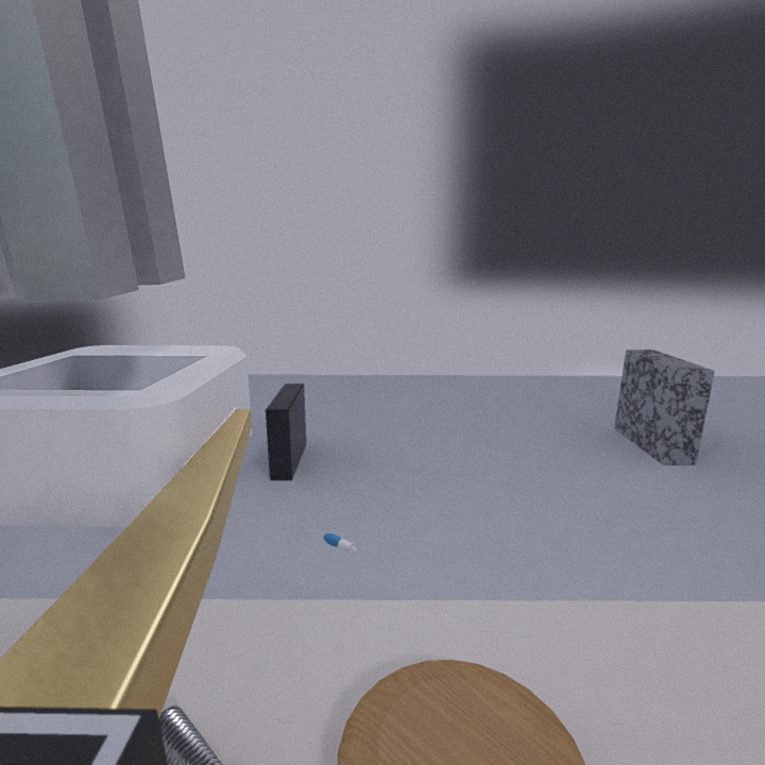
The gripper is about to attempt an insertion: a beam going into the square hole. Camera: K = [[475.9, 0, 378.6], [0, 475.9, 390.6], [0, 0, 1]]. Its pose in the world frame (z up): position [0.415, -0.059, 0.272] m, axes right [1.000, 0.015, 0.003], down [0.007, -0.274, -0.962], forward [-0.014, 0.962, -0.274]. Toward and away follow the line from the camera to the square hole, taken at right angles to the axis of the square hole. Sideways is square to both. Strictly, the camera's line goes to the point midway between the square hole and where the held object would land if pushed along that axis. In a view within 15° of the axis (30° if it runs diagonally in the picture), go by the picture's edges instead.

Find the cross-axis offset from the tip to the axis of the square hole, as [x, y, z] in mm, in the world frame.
[0.4, 6.4, -0.1]

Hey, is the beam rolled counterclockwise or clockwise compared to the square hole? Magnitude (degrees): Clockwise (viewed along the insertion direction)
0 deg

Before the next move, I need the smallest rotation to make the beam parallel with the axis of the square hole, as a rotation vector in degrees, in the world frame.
[-4, 3, 0]

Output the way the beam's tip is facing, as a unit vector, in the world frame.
[0.04, 0.05, -1.00]

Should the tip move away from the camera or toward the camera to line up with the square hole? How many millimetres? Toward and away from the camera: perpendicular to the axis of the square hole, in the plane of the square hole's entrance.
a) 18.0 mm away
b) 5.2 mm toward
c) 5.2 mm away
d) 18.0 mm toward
c

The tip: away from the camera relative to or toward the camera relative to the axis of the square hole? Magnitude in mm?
toward, 5.2 mm

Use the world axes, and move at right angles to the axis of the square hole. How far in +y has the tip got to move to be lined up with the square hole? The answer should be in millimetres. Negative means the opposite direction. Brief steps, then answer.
Move right ≈ 3.8 mm, along [0.84, 0.54, -0.01]
Move away from the camera ≈ 5.2 mm, along [-0.54, 0.84, -0.01]
y: 3.8 × 0.54 + 5.2 × 0.84 = 6.4 mm
Answer: 6.4

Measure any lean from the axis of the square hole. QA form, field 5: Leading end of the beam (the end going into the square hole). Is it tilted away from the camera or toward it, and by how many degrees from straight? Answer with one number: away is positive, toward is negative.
2°

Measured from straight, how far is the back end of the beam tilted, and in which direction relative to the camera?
2°, toward the camera

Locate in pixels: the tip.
(65, 290)

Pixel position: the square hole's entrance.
(102, 370)

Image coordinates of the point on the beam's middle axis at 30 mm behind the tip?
(15, 92)

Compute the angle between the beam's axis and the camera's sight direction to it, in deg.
85 deg

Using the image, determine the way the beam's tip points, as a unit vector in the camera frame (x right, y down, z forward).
[0.04, 0.94, 0.32]

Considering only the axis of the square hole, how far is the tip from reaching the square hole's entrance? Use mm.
15.5 mm

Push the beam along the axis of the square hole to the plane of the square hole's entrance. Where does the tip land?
(79, 377)
